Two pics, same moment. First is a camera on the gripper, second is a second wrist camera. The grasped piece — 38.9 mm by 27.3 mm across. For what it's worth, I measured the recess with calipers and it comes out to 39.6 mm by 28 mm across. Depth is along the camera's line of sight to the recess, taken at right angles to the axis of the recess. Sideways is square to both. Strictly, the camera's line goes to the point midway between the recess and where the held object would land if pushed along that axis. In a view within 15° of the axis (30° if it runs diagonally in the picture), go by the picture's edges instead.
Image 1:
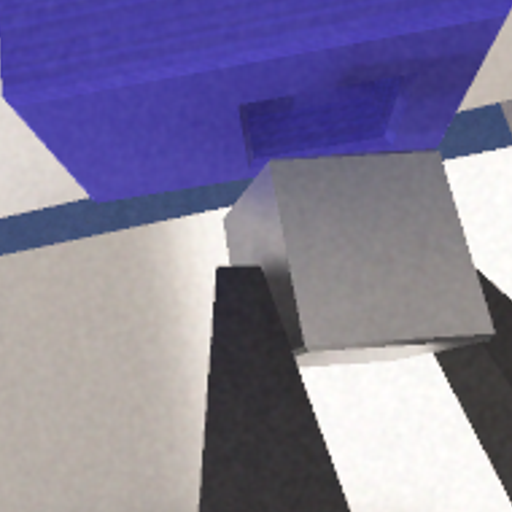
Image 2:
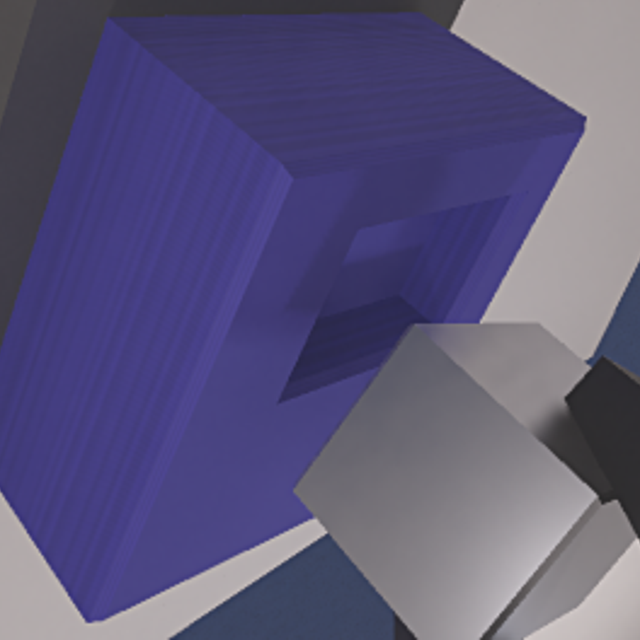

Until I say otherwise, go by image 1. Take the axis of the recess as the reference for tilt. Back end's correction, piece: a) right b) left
a
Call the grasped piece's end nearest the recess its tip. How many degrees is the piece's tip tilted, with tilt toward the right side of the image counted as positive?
2.2°
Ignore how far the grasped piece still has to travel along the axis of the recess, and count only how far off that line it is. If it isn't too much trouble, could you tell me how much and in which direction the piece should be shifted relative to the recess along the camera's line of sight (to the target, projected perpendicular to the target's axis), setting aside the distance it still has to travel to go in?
11.2 mm away from the camera
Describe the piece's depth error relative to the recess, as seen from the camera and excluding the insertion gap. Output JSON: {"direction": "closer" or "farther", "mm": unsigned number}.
{"direction": "closer", "mm": 11.2}
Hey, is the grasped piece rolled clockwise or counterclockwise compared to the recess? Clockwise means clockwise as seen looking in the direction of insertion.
clockwise
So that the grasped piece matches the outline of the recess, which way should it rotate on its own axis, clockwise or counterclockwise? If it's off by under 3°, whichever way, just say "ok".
counterclockwise
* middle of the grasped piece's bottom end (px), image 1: [318, 184]
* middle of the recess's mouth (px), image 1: [322, 126]
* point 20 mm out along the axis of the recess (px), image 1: [351, 230]
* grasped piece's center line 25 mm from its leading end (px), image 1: [352, 338]
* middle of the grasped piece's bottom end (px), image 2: [420, 396]
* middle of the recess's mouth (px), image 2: [408, 292]
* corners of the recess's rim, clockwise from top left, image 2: [361, 237], [519, 199], [446, 336], [287, 393]
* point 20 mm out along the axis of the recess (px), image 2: [515, 384]
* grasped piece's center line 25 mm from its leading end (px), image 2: [569, 543]
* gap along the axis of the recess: 13.5 mm
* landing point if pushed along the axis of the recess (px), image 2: [351, 331]
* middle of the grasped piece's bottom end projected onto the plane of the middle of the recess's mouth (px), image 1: [299, 113]
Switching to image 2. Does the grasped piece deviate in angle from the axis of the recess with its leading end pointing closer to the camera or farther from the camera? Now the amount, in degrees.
closer, 1.3°
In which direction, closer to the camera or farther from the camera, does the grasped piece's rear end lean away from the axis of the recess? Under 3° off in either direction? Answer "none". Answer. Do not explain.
none
